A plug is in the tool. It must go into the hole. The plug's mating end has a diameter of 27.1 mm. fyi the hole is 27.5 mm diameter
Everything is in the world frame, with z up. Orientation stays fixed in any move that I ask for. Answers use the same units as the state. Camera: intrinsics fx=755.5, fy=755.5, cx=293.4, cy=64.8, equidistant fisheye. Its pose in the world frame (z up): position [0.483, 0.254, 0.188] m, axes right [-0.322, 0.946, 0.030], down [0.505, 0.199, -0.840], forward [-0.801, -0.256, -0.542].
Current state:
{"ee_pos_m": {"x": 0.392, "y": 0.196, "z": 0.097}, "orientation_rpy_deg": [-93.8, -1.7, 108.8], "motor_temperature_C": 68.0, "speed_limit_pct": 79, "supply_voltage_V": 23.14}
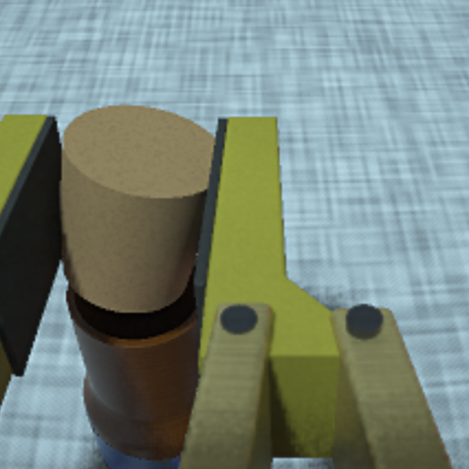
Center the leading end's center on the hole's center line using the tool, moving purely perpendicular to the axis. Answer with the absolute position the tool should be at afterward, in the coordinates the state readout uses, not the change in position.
{"x": 0.386, "y": 0.194, "z": 0.097}
